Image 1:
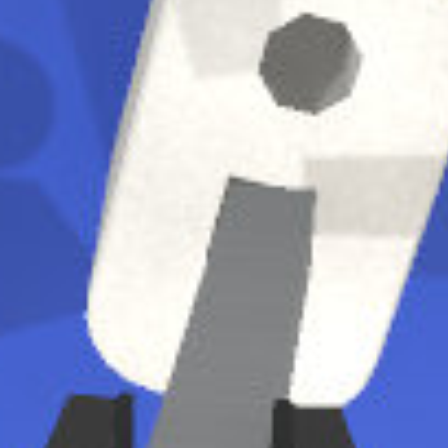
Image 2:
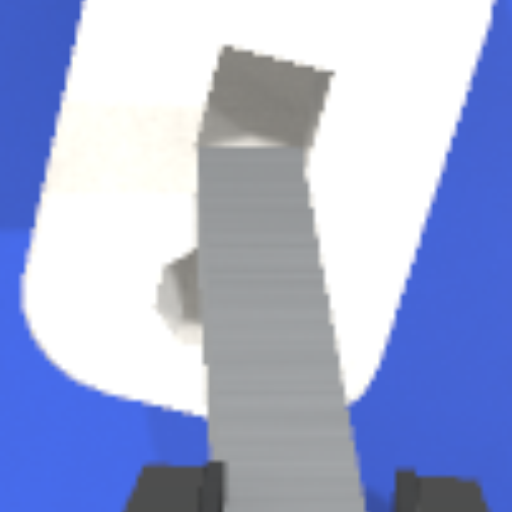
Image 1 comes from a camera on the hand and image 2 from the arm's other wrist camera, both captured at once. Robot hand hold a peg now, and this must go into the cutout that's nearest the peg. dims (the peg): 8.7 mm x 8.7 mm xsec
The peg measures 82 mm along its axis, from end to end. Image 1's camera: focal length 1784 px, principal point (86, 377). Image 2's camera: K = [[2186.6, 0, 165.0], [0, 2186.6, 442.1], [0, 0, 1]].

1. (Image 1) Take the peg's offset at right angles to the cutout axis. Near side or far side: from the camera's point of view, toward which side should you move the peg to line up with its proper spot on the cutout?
Far side

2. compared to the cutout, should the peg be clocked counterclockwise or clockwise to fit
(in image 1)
clockwise

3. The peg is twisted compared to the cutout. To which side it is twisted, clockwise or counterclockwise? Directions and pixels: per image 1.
Counterclockwise

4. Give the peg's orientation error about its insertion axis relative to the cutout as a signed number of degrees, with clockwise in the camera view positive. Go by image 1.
-12.8°

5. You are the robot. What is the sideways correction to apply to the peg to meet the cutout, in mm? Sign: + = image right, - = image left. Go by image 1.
-1.1 mm

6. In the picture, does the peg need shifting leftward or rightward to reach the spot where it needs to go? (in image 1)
It needs shifting leftward.

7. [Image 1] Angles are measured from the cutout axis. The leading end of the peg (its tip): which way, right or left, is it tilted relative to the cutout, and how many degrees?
Right, 5.7°

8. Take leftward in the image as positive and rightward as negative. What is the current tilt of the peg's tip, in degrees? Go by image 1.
-5.7°

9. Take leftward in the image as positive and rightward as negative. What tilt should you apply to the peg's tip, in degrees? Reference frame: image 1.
5.7°

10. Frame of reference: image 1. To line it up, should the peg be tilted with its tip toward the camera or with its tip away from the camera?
Tilt it 2.1° with its tip toward the camera.

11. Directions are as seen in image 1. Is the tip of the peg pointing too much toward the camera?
No
